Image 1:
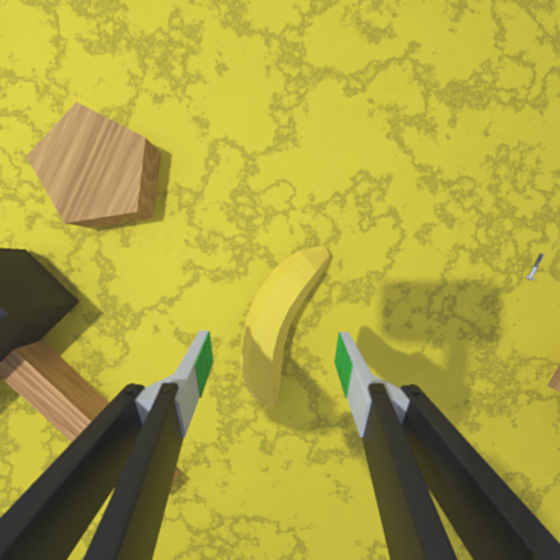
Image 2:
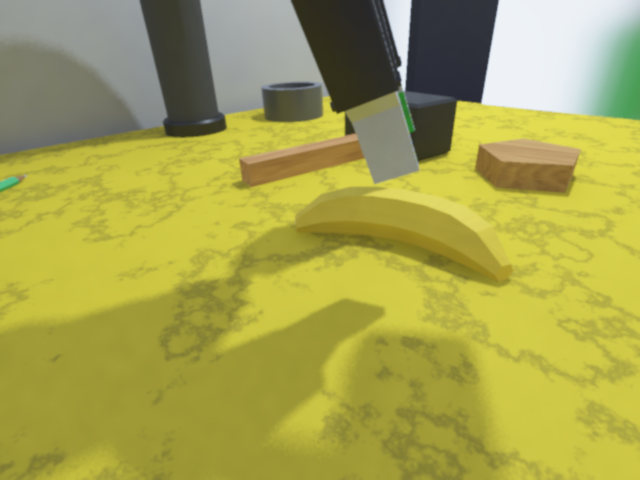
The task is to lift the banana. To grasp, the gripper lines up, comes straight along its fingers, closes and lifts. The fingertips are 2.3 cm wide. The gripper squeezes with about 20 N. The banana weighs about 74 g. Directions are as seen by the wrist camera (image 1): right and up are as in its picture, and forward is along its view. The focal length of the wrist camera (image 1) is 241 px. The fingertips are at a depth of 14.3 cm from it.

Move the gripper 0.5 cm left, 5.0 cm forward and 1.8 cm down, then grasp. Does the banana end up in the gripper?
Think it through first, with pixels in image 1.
Open fingertips: [223, 352] and [315, 353]
Their height above the table: 0.9 cm
Way in: clear.
The fingers overlap it by 2.2 cm from their tips.
Width at the pads: 3.3 cm
Once gripped, the pads press on it head-on.
Weight: about 74 g
Center of mass: [275, 323]
The pads can hold that.
Answer: Yes.
